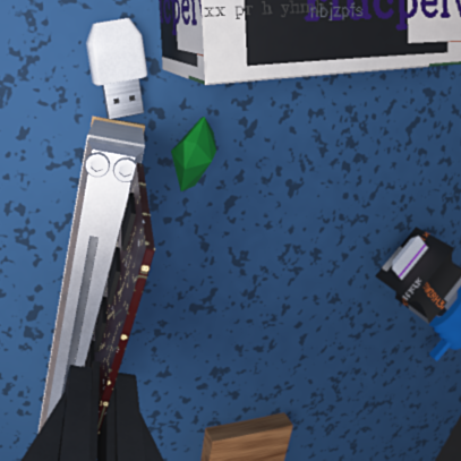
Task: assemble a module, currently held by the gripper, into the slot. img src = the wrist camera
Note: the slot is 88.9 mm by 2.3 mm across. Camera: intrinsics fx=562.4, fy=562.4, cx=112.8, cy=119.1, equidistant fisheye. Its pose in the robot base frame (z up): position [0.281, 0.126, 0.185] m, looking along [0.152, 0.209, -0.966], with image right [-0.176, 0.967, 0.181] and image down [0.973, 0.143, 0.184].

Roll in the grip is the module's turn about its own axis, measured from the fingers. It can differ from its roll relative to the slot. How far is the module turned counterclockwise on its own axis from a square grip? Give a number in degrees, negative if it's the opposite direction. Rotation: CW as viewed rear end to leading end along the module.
-1
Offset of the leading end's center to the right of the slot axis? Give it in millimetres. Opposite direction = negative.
6.2
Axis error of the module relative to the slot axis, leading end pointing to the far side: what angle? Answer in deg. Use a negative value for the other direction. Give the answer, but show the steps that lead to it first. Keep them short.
Leading end at (100,314)
10 mm back along its center line: (99,337)
If it were straight, that would be at (98,332)
The difference has a component of 4.0 px to the far side
At about 3.37 px/mm, that's 4.0 / 3.37 = 1.2 mm
Its rear end leans asin(1.2 / 10) = 7° that way, so its leading end points to the near side
=> -7
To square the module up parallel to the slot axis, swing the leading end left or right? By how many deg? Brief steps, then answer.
Leading end at (100,314)
10 mm back along its center line: (99,337)
If it were straight, that would be at (98,332)
The difference has a component of 1.9 px right
At about 4.01 px/mm, that's 1.9 / 4.01 = 0.5 mm
Its rear end leans asin(0.5 / 10) = 3° that way, so its leading end points left
=> 3 degrees right
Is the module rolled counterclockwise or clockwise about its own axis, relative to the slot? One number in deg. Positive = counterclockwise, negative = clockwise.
-2
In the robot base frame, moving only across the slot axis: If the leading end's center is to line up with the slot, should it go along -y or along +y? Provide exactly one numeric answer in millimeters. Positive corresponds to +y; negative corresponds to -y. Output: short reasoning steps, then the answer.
Move right ≈ -6.2 mm, along [-0.03, 0.98, 0.21]
Move to the far side ≈ 28.7 mm, along [1.00, 0.03, 0.01]
y: -6.2 × 0.98 + 28.7 × 0.03 = -5.2 mm
=> -5.2
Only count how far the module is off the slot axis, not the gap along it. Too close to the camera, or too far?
Too close.
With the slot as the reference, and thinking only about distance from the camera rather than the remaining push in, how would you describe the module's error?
Closer to the camera than the target
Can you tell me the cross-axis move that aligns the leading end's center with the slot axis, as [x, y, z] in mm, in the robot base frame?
[28.9, -5.2, -1.1]
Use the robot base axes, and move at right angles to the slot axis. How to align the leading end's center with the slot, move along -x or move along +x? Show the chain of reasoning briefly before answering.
Move right ≈ -6.2 mm, along [-0.03, 0.98, 0.21]
Move to the far side ≈ 28.7 mm, along [1.00, 0.03, 0.01]
x: -6.2 × -0.03 + 28.7 × 1.0 = 28.9 mm
=> +x
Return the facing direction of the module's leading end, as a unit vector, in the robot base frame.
[-0.12, 0.16, -0.98]
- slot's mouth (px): (70,365)
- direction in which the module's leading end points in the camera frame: [0.00, -0.27, 0.96]
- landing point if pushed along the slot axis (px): (103,288)
